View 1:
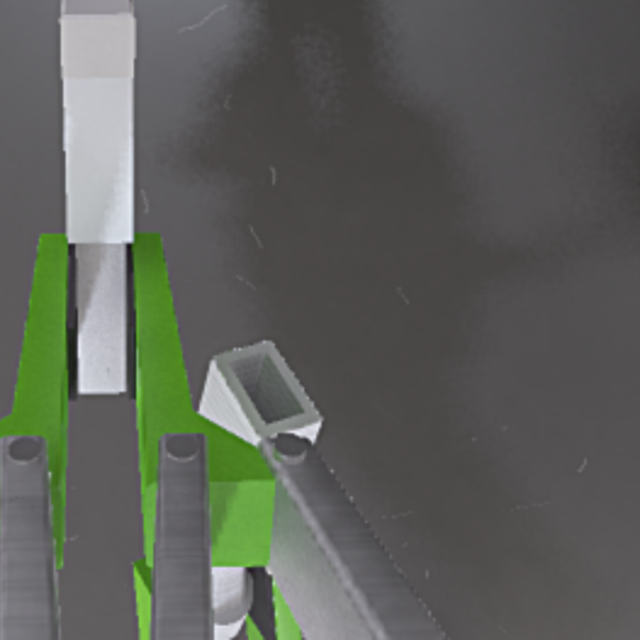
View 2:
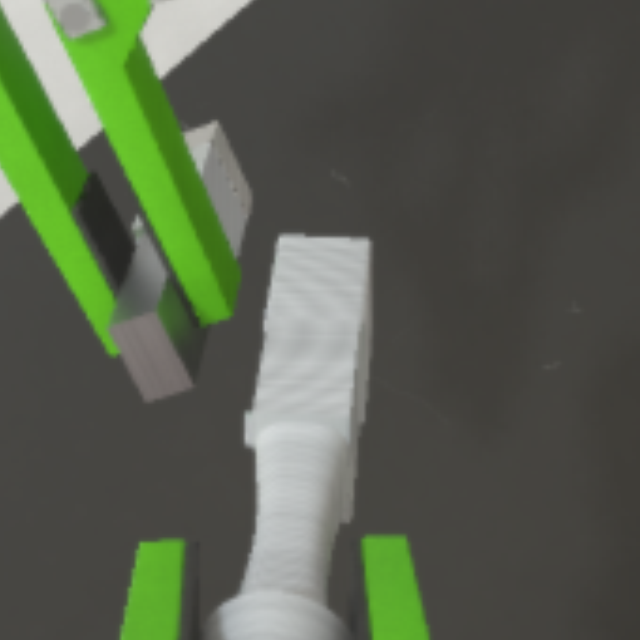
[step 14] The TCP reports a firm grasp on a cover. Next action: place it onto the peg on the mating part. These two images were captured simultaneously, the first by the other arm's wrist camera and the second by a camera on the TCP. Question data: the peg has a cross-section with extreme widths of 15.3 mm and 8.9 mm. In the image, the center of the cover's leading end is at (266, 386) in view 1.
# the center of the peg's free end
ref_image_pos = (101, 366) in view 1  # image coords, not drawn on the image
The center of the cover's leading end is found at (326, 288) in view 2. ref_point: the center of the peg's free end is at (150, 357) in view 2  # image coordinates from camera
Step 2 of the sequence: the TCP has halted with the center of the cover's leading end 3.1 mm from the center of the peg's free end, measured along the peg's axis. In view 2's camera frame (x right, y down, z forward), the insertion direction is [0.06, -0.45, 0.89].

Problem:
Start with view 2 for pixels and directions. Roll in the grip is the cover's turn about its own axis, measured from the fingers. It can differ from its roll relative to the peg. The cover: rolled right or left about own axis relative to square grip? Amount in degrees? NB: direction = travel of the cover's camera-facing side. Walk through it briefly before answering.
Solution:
Across its leading end, its midline runs from (280, 286) to (372, 290)
Square in the fingers, that would run from (280, 285) to (372, 290)
So it's rolled about 2° left
=> Left, 2°

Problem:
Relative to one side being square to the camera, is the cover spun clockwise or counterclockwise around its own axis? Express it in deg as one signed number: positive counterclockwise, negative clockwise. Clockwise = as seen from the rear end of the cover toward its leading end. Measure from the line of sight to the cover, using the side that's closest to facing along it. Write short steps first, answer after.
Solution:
Across its leading end, its midline runs from (280, 286) to (372, 290)
Square to the camera, that would run from (280, 282) to (372, 293)
So it's rolled about 6° counterclockwise
=> 6

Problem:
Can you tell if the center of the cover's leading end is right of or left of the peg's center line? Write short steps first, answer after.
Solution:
Leading end at (326, 288), peg at (150, 357)
Gap along the axis ≈ 3.1 mm
Pushed straight on, it lands at (327, 279)
Its miss has a component of 155.3 px right
Scale that way ≈ 6.18 px/mm
Offset = 155.3 / 6.18 = 25.1 mm
=> Right

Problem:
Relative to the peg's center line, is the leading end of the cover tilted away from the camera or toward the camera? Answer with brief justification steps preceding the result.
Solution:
If it were straight, the cover would be seen about 28° from end-on
It's seen about 41° from end-on
Its rear end leans 41 - 28 = 13° away from the camera, so its leading end points toward the camera
=> Toward

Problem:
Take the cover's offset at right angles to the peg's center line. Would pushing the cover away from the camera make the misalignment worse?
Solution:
No

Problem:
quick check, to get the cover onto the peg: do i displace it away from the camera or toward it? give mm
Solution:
away from the camera, 21.4 mm

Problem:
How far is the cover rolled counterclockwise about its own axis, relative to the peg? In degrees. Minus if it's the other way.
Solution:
-22

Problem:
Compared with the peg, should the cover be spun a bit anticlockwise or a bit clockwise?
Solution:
anticlockwise

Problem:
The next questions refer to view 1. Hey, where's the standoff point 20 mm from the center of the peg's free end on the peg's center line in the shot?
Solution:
(102, 442)

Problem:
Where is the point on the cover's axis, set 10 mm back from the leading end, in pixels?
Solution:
(256, 418)

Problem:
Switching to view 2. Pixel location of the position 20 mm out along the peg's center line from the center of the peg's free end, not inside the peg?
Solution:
(130, 423)

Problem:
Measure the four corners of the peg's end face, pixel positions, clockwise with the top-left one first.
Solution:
(106, 327), (155, 311), (194, 387), (146, 402)

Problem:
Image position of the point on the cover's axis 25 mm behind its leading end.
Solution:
(311, 399)

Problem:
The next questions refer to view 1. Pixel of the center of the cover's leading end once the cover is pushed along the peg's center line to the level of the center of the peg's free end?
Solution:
(266, 374)

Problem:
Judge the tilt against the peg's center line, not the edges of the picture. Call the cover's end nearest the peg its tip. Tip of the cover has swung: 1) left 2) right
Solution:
2

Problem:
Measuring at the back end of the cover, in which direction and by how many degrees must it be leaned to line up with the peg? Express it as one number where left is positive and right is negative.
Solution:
-7°
